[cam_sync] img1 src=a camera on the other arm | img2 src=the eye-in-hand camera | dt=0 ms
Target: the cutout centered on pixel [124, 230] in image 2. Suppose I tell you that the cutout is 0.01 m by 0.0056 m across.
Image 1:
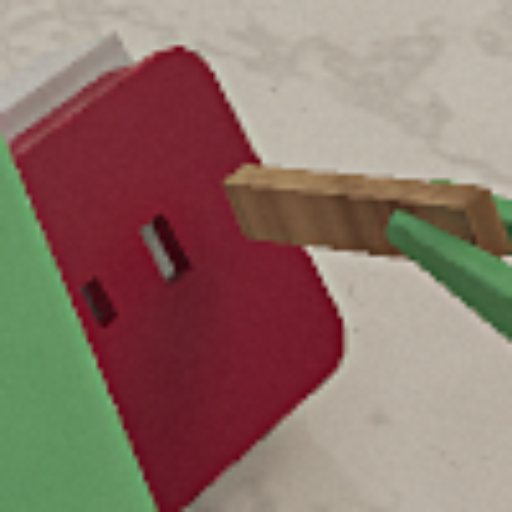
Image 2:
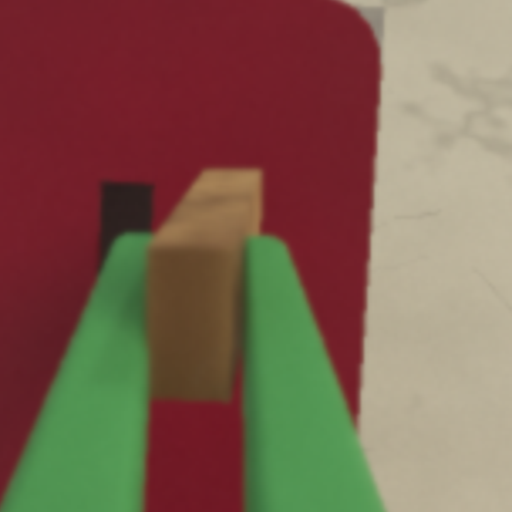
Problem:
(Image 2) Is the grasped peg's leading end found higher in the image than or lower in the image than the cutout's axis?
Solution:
Higher
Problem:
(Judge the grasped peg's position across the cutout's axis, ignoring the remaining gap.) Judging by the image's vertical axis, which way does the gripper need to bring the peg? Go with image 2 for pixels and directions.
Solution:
Down
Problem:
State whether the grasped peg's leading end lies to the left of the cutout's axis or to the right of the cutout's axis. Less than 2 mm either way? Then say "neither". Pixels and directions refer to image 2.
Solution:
Right
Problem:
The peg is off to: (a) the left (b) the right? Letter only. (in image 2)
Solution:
b
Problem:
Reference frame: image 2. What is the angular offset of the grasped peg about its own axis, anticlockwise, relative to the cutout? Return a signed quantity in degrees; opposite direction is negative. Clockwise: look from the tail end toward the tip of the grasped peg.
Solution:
2
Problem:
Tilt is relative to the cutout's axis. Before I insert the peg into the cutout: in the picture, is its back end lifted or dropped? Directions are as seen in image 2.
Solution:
Dropped
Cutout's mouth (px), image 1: x=166, y=249
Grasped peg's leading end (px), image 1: x=245, y=201
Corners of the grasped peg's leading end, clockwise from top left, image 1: x=222, y=182, x=246, y=164, x=268, y=219, x=245, y=238
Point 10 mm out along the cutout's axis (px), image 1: x=212, y=242
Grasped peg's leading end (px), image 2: x=232, y=221
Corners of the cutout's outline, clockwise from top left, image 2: x=99, y=180, x=154, y=183, x=149, y=280, x=95, y=277
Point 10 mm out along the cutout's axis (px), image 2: x=119, y=228
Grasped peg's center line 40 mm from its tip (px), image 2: x=194, y=312
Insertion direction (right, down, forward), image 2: [0.03, -0.07, 1.00]
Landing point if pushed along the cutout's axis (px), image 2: x=229, y=224
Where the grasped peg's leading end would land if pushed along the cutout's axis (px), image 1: x=206, y=207
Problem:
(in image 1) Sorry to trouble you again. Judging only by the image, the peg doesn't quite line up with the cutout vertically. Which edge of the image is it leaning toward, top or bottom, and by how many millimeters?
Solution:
Top, 5.3 mm
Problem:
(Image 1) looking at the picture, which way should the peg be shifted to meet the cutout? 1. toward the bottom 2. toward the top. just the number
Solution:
1
